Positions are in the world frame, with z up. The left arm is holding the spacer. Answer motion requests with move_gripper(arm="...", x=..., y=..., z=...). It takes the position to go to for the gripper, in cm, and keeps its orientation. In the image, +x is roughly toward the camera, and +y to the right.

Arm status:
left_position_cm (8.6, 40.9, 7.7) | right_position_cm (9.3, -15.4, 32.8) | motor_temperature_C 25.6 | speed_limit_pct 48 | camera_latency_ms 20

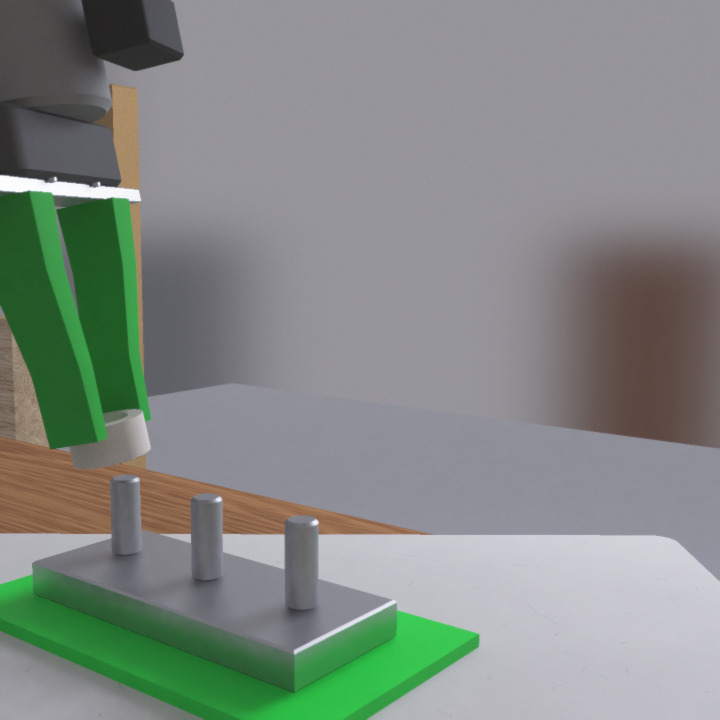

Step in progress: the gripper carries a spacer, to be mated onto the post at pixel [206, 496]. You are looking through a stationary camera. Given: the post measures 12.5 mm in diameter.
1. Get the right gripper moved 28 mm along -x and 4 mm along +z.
move_gripper(arm="right", x=6.5, y=-15.4, z=33.2)
